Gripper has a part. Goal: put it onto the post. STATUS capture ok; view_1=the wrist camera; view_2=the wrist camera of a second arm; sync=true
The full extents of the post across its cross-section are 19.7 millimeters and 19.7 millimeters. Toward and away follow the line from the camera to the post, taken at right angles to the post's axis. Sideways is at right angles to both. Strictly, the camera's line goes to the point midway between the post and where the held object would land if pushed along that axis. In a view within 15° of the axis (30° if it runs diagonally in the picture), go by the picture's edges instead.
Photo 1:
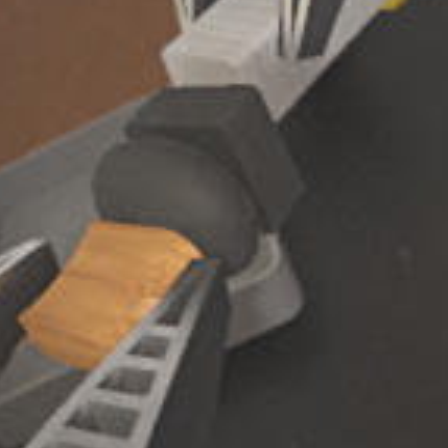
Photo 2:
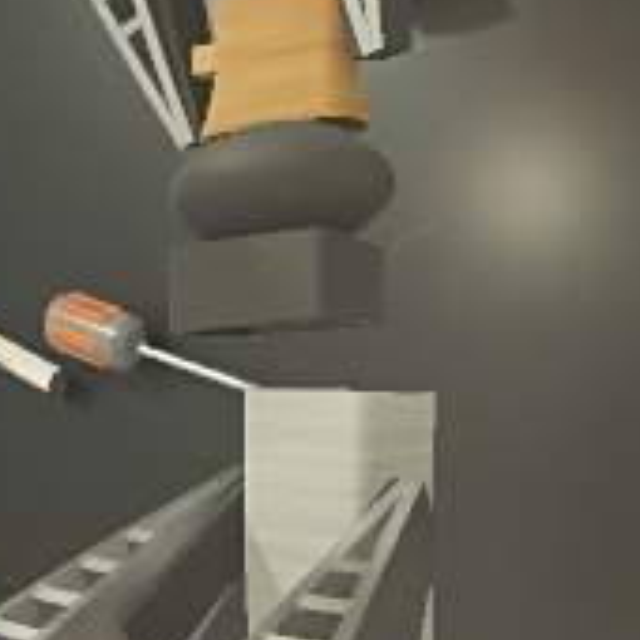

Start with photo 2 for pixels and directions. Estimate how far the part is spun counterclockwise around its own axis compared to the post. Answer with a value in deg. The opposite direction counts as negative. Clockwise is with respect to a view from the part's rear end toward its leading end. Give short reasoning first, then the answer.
Across its leading end, its midline runs from (209, 335) to (360, 322)
Matched to the post, that would run from (217, 336) to (353, 321)
So it's rolled about 10° counterclockwise
Answer: 10
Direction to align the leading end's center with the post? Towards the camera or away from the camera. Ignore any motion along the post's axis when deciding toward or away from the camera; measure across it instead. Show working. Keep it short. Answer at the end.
Photo 2: leading end at (281, 328), post at (342, 391)
Photo 1: leading end at (231, 138), post at (211, 96)
Let g be the gap along the axis, d the offset away from photo 2's camera, and s the offset to the right in photo 2
s ≈ -8.8 mm
In photo 2 it looks 8.1 mm out along the axis: 1.0 g + 0.01 d = 8.1
In photo 1 it looks 7.9 mm across the axis (down is positive): 0.99 d - 0.12 s = 7.9
Solving: g = 8.0 mm, d = 6.9 mm
Answer: Towards
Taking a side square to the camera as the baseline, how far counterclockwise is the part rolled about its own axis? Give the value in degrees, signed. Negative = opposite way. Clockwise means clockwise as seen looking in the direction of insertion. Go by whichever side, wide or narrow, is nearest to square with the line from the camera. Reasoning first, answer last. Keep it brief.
Across its leading end, its midline runs from (209, 335) to (360, 322)
Square to the camera, that would run from (197, 334) to (365, 324)
So it's rolled about 26° clockwise
Answer: -26
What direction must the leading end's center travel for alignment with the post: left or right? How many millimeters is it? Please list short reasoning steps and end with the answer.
Leading end at (281, 328), post at (342, 391)
Gap along the axis ≈ 8.0 mm
Pushed straight on, it lands at (278, 388)
Its miss has a component of 64.0 px left
Scale that way ≈ 7.26 px/mm
Offset = 64.0 / 7.26 = 8.8 mm
Answer: Right, 8.8 mm
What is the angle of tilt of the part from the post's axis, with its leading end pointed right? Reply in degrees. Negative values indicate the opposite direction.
6
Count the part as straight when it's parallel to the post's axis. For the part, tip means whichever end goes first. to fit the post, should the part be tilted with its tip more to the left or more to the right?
left
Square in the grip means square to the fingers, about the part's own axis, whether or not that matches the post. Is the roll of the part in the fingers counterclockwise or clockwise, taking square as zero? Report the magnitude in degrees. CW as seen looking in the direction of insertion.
Counterclockwise, 11 degrees
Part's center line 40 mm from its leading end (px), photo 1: (99, 311)
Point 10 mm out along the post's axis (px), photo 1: (179, 130)
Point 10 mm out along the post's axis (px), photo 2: (346, 313)
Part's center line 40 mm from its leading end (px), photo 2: (288, 45)
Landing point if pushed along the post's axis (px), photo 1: (257, 110)
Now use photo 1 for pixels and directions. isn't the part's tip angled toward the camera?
no
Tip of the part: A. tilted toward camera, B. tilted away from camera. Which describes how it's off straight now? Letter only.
B
